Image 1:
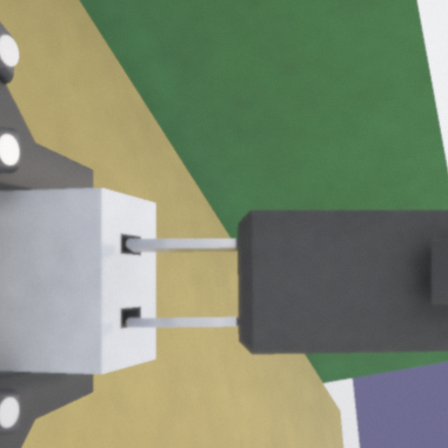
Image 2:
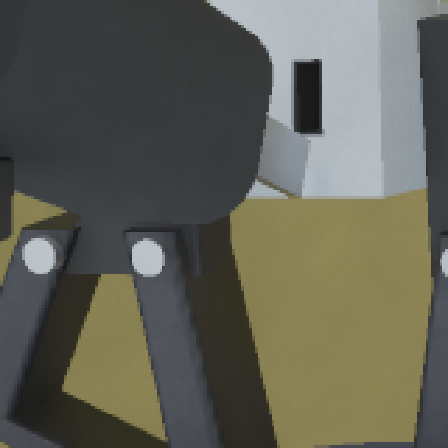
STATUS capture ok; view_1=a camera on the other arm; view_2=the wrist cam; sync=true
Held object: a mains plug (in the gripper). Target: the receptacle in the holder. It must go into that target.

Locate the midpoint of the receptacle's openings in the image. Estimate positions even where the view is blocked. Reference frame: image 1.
(131, 281)
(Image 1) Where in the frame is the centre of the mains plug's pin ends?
(129, 284)
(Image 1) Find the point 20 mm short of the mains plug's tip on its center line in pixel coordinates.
(251, 283)
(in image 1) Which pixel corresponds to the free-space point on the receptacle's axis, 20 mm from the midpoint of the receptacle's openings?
(240, 281)
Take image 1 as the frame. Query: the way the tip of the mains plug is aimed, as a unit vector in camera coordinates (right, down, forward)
[-1.00, 0.01, -0.07]
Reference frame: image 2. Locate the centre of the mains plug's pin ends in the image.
(248, 166)
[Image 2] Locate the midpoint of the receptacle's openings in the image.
(254, 98)
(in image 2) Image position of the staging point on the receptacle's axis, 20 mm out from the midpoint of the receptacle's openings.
(165, 103)
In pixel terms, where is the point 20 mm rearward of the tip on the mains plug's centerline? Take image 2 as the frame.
(158, 120)
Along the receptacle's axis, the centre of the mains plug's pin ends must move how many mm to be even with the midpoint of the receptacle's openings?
3.0 mm
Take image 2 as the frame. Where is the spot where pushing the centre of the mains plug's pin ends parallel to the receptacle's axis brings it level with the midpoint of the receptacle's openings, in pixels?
(260, 164)
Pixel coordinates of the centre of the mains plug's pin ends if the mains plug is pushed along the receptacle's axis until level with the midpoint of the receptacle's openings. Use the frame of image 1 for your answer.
(112, 284)
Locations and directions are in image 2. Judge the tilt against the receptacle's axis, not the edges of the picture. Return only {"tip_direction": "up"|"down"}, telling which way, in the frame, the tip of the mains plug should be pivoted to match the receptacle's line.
{"tip_direction": "up"}
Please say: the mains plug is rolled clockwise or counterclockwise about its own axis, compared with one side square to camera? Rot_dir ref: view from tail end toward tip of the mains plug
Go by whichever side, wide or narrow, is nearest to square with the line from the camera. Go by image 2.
counterclockwise
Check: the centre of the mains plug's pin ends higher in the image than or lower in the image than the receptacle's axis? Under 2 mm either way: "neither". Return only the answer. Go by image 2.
lower
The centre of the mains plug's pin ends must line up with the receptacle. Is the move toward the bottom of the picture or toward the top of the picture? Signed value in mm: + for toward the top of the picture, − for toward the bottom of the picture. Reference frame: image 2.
7.3
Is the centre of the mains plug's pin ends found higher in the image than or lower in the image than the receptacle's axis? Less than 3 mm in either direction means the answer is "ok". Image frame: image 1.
ok
